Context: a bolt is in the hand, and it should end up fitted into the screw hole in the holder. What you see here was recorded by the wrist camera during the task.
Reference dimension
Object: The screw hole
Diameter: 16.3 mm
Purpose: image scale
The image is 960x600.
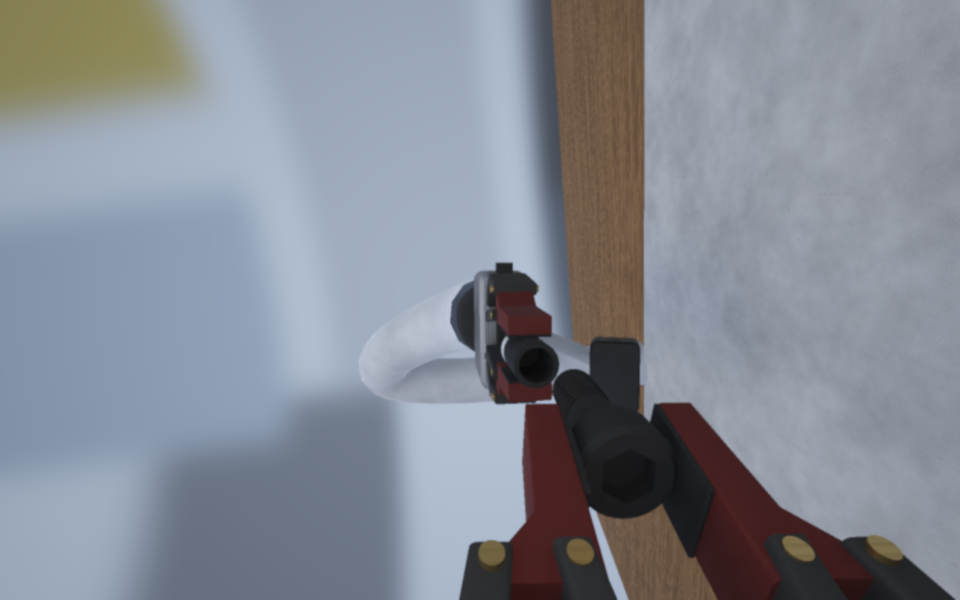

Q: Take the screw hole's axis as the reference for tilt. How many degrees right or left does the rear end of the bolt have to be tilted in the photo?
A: 4° right.
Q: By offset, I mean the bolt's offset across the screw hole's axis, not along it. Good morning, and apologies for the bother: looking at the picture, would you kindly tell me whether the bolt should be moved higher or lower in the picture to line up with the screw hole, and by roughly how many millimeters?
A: Higher, by 0.7 mm
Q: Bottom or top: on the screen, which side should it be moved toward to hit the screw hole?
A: top
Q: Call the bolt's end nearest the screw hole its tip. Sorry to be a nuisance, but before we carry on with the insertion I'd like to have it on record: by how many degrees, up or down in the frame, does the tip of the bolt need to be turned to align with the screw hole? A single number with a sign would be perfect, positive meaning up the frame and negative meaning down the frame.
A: -5°
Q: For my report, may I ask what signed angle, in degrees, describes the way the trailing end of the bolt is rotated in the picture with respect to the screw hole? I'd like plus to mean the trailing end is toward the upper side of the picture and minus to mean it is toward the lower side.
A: -5°
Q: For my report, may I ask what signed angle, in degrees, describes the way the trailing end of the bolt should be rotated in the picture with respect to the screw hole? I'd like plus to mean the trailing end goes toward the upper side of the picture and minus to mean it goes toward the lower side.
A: +5°
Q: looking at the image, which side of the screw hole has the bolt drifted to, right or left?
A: right
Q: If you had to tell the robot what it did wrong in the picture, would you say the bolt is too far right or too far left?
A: I'd say it's too far right.
